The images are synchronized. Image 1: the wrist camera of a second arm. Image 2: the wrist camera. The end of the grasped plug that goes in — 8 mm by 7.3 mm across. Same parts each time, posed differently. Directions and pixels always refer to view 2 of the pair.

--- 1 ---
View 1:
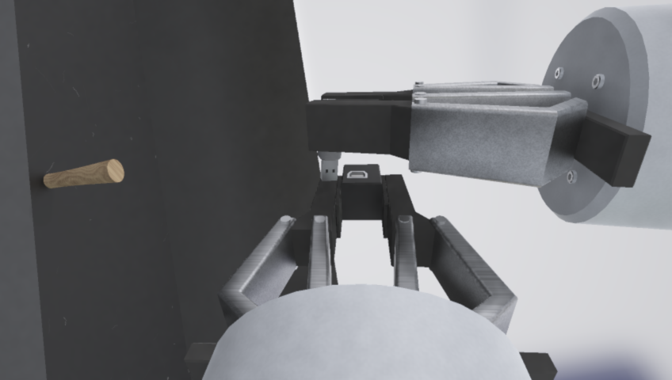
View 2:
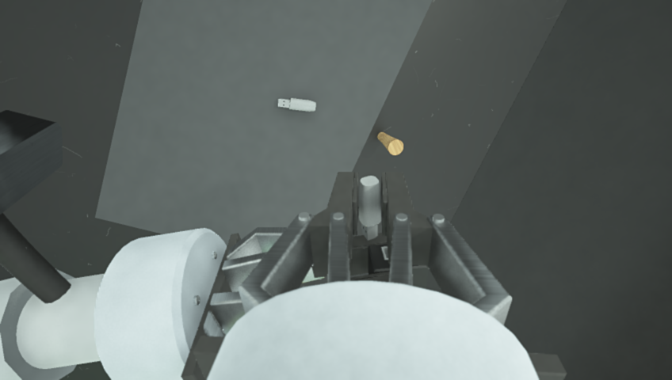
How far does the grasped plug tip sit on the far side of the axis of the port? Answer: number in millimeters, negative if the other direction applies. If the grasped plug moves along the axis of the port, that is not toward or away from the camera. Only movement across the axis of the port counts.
12.8
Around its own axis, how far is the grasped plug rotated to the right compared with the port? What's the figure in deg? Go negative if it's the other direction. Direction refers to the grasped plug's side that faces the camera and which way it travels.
17
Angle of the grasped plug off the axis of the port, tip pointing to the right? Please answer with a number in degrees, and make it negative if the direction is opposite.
0
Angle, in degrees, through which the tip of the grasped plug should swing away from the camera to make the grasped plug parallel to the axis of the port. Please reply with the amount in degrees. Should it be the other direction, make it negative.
-6

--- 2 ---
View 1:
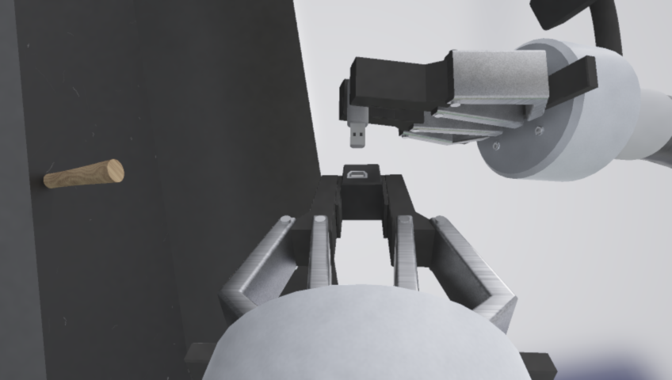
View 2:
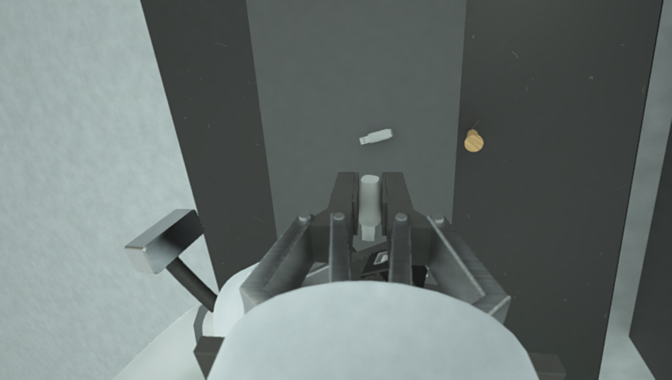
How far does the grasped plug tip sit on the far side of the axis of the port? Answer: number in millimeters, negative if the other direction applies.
-0.2
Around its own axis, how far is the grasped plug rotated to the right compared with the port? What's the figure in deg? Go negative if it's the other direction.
2
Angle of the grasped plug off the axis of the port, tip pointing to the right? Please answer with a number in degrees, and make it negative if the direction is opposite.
-25
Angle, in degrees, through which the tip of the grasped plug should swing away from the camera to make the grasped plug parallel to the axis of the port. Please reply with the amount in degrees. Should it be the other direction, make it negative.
-20

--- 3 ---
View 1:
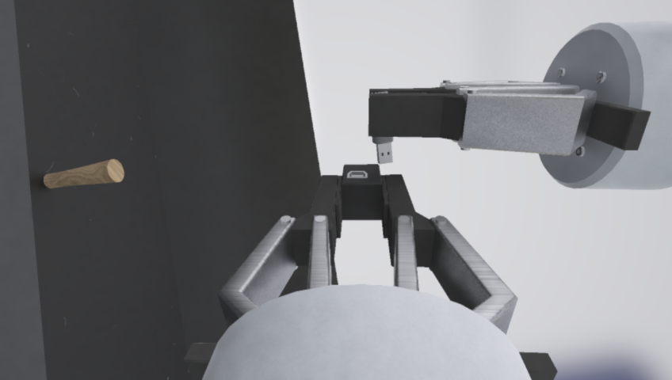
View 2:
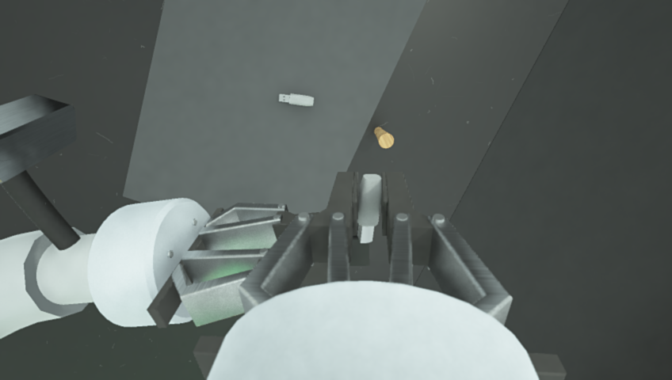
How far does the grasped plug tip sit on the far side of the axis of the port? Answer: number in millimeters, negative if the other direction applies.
-16.6
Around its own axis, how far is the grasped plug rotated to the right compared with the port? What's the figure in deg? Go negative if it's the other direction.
13
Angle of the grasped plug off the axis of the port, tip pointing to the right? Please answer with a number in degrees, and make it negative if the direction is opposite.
-8
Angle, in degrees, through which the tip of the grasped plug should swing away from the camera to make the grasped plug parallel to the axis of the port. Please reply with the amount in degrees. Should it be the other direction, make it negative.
5

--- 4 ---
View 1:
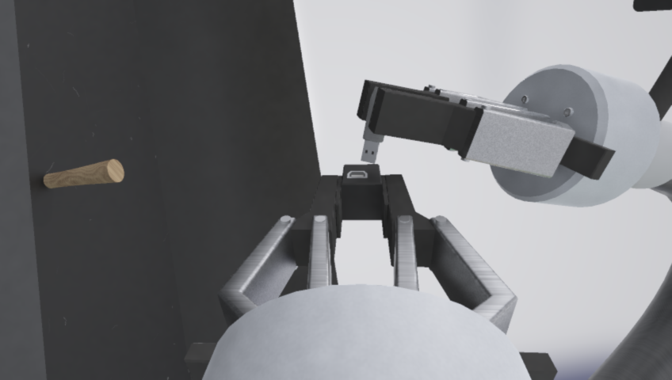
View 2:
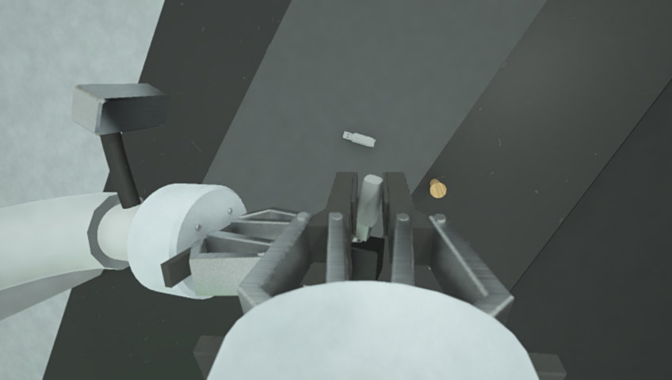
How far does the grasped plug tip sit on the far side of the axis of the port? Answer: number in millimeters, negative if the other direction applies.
-7.6
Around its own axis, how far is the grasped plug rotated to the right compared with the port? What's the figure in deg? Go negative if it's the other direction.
-10
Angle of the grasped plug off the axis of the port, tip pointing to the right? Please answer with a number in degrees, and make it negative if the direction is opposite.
-5
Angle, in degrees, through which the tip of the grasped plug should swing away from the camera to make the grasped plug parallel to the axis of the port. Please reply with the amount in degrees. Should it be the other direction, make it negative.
-14
